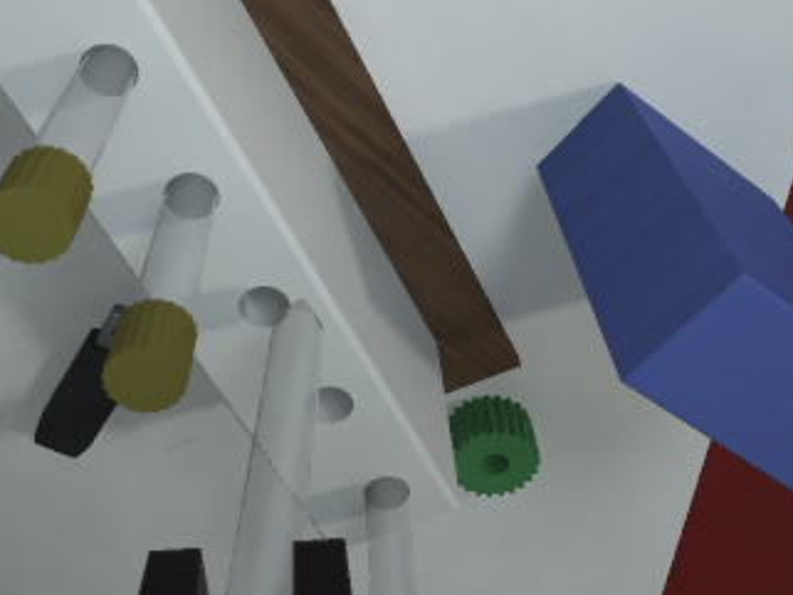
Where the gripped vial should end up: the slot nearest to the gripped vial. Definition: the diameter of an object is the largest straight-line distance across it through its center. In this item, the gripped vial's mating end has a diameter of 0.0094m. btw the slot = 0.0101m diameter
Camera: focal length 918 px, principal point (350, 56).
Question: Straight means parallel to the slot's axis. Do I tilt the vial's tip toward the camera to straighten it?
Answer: Yes.
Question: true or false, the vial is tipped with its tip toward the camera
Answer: false
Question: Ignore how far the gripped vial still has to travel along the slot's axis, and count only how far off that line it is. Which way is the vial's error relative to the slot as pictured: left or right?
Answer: Right
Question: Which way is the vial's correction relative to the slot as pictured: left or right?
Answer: Left
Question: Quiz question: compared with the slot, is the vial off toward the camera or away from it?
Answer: Toward it
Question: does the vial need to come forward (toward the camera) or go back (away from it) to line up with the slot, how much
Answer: back, 4 mm
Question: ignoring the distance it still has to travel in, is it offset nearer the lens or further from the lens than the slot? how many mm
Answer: nearer the lens, 4 mm
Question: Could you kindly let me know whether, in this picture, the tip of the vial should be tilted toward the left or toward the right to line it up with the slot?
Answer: The tip should be tilted toward the left.
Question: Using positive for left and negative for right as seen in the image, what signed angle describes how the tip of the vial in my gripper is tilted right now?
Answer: -3°
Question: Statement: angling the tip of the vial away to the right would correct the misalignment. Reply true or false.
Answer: false
